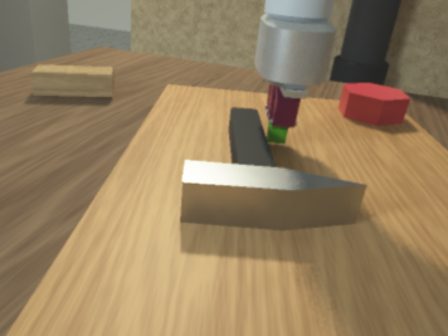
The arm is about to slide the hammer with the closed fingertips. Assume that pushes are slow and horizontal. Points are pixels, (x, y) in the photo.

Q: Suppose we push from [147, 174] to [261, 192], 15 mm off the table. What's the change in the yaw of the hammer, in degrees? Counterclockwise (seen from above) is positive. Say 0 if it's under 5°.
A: 0
